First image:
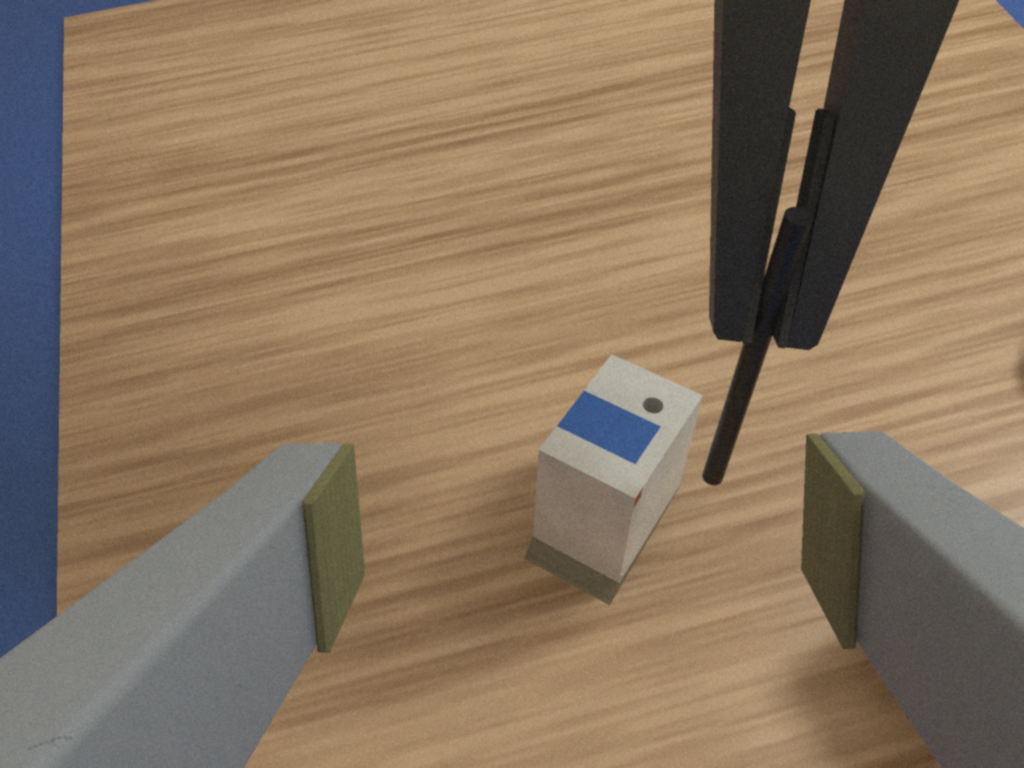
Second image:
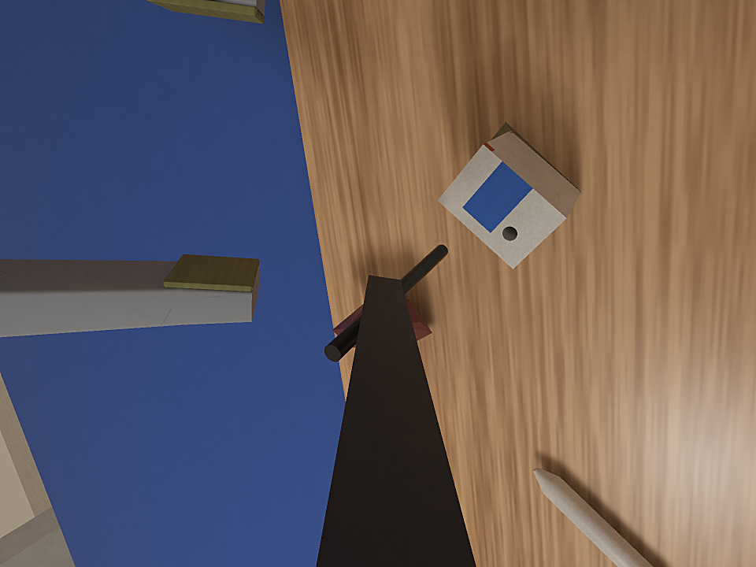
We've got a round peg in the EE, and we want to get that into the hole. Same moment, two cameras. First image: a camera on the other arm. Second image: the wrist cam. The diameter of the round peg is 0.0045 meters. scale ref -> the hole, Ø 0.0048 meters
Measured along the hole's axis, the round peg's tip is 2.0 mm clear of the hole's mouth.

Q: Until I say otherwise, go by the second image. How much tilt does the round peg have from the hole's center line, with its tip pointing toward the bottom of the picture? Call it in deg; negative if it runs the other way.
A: -1.2
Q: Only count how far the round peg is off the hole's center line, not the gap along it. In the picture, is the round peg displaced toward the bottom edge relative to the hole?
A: Yes
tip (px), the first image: (712, 476)
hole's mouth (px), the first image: (653, 405)
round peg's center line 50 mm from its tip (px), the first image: (767, 309)
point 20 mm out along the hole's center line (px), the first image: (664, 345)
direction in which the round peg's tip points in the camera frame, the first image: [-0.04, 0.65, 0.75]
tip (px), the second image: (441, 250)
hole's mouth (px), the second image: (509, 233)
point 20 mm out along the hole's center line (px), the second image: (493, 253)
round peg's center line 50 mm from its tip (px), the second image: (374, 313)
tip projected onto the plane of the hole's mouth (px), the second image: (443, 248)
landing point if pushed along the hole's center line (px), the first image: (711, 482)
